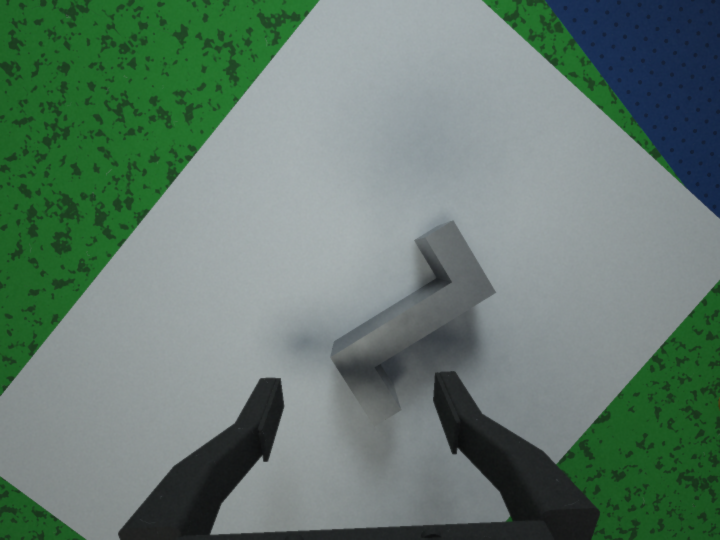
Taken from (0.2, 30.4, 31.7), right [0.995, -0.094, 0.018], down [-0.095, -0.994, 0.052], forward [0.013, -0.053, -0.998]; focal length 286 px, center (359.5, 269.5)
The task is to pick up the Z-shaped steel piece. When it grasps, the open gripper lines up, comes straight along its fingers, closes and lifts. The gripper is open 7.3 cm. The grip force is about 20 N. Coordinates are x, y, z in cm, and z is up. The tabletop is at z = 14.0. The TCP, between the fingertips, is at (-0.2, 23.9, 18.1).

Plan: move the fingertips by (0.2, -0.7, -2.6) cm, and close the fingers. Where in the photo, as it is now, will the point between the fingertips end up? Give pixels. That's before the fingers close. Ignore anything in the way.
(361, 379)

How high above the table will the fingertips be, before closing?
1.5 cm

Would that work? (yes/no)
yes
